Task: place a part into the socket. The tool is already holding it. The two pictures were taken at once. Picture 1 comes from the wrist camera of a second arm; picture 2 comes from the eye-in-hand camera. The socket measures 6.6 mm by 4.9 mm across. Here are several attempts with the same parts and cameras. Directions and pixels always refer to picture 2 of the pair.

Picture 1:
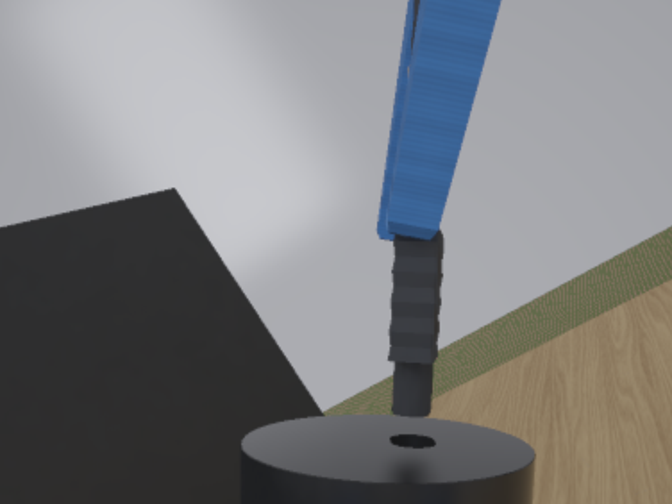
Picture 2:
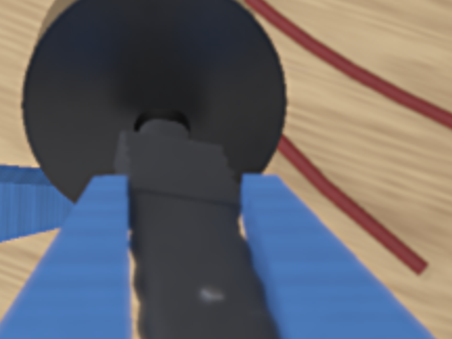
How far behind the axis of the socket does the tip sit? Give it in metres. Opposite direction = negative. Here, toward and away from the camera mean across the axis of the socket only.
-0.0002

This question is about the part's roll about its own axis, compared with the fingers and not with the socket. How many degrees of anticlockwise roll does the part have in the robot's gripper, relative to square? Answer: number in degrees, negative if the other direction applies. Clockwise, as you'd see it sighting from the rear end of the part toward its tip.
-11

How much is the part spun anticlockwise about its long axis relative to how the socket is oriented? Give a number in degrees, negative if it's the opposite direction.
-11

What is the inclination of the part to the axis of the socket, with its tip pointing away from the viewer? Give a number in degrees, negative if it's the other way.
-1
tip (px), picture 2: (163, 136)
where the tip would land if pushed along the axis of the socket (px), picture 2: (162, 127)

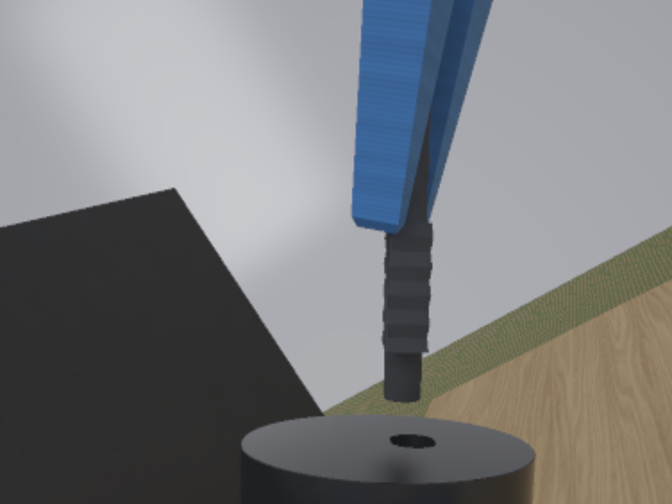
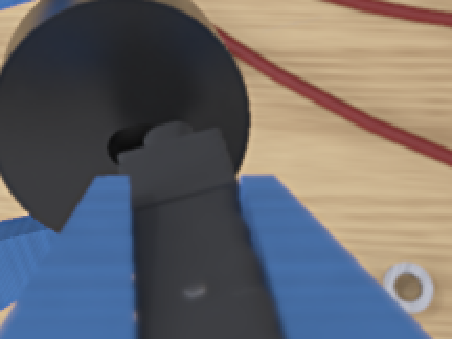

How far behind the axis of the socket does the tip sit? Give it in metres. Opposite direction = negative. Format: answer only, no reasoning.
-0.0013

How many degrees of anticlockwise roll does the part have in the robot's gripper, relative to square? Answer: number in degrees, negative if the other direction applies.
15

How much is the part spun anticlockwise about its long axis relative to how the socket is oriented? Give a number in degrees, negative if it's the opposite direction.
-2

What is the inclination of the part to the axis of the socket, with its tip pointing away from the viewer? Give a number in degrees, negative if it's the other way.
0
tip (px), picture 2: (170, 139)
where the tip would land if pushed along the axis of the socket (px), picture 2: (166, 127)

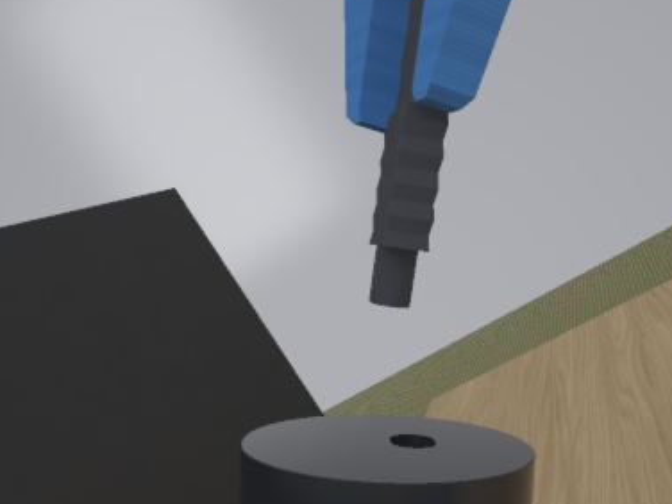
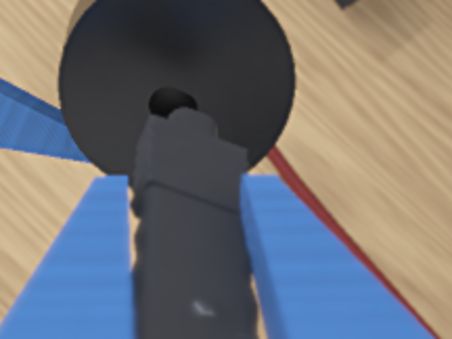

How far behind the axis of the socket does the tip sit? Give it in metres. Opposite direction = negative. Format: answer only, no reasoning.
-0.0026

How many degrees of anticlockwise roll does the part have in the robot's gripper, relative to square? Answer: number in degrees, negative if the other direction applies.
-20

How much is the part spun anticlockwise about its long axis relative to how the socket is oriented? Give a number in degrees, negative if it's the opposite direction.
5

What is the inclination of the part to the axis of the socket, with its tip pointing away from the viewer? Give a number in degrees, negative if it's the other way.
-3
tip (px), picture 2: (191, 126)
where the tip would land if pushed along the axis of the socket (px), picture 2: (181, 85)

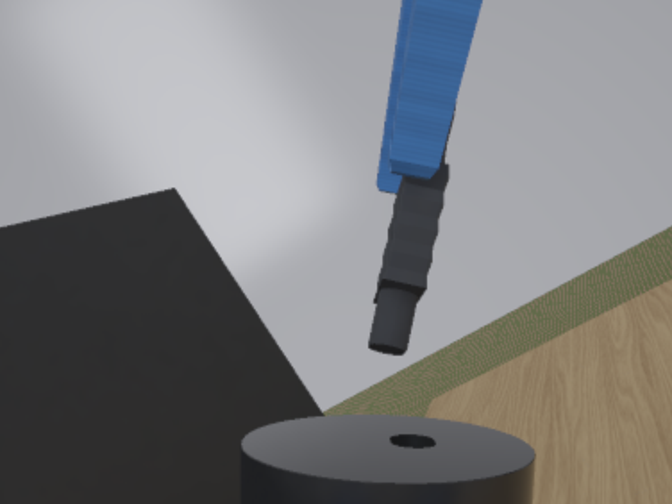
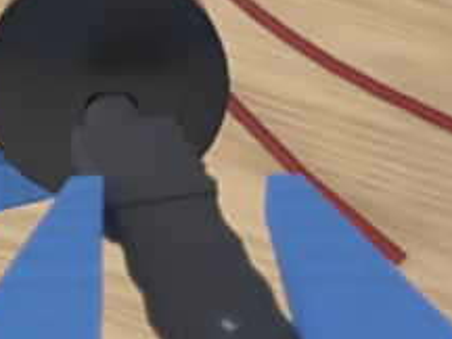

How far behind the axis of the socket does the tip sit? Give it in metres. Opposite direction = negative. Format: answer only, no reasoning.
-0.0031

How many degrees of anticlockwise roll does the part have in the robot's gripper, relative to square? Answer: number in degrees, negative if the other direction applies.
-2

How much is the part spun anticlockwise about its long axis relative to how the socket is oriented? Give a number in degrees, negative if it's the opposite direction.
0

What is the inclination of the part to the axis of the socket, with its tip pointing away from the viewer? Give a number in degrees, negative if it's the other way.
-11
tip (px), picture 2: (109, 112)
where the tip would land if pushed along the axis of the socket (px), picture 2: (109, 85)
